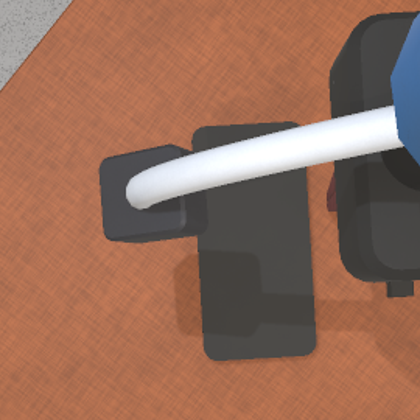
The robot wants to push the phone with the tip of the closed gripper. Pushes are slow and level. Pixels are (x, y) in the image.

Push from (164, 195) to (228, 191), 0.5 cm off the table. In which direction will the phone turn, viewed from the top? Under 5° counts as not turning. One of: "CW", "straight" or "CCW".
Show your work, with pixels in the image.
In the image, it goes mostly right.
The center of mass is at (253, 241).
The push's line passes above the center of mass.
Pushing right, above the center of mass, turns it clockwise.
Answer: CW
